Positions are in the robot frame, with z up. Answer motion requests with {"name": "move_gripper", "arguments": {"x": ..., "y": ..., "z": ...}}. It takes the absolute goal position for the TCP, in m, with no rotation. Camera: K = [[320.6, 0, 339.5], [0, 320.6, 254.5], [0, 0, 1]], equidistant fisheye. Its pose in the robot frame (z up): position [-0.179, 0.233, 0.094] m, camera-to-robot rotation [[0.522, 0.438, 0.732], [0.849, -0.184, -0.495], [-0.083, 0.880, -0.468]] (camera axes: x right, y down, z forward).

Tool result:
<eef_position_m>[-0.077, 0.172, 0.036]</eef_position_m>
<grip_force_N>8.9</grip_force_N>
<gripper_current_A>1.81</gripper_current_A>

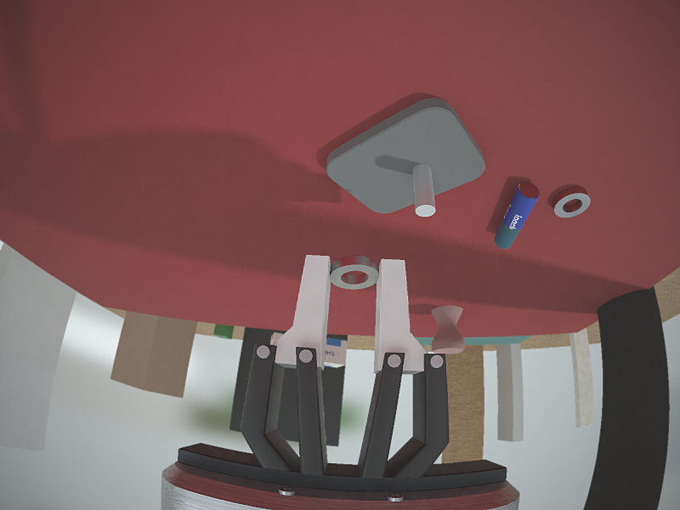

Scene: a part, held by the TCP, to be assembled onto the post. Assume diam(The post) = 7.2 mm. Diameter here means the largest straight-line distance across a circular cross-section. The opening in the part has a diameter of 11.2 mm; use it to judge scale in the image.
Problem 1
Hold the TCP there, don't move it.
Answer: {"name": "move_gripper", "arguments": {"x": -0.077, "y": 0.172, "z": 0.036}}
